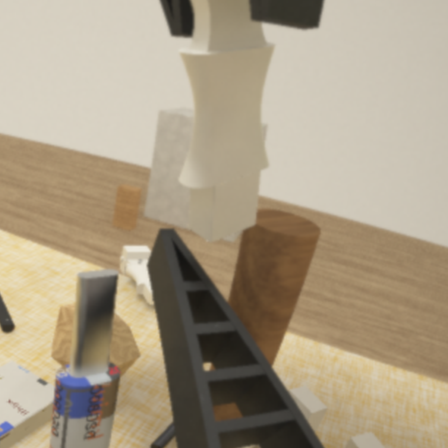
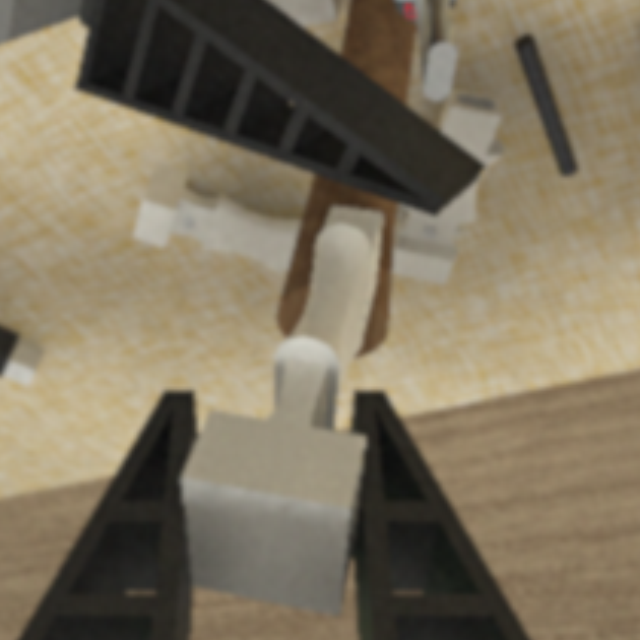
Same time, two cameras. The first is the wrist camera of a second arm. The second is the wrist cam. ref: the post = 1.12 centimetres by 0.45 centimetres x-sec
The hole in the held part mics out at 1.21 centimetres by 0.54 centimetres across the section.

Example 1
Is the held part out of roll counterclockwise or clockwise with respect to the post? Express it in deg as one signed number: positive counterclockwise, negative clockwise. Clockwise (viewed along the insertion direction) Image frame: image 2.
1

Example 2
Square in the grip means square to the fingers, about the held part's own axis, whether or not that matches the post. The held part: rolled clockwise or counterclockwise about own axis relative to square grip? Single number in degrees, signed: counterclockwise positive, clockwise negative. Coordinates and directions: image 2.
-1

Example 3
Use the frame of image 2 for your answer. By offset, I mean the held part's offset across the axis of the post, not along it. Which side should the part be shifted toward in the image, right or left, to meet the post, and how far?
Right, 16.5 mm

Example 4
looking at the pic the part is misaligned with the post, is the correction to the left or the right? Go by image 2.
to the right

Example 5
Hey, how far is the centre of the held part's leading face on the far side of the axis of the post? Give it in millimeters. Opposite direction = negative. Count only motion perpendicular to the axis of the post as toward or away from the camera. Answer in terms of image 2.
25.7

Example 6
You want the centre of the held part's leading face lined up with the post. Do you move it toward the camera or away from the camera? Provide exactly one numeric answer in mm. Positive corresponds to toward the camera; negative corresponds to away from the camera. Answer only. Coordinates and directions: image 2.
25.7

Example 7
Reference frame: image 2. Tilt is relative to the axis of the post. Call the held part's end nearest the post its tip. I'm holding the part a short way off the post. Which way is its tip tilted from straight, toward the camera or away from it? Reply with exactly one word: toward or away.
away

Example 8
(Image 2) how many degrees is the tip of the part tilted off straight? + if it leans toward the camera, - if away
-14°

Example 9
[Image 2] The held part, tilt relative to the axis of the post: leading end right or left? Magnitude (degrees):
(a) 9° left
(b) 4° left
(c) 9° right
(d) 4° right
c

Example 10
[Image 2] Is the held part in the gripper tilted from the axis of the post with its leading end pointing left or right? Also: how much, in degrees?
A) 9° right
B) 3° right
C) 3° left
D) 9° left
A
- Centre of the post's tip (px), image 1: [98, 273]
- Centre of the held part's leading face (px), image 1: [222, 226]
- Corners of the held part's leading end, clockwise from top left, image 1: [187, 228], [232, 211], [256, 225], [210, 243]
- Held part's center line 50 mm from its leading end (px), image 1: [229, 20]
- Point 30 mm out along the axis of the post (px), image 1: [106, 151]
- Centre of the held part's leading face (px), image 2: [354, 246]
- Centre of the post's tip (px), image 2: [440, 72]
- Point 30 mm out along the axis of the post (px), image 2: [456, 196]
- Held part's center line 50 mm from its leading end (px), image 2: [296, 440]
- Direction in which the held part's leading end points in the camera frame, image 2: [0.22, -0.58, 0.79]
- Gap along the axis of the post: 13.0 mm
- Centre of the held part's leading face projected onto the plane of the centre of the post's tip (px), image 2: [352, 196]
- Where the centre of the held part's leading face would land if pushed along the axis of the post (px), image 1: [215, 276]
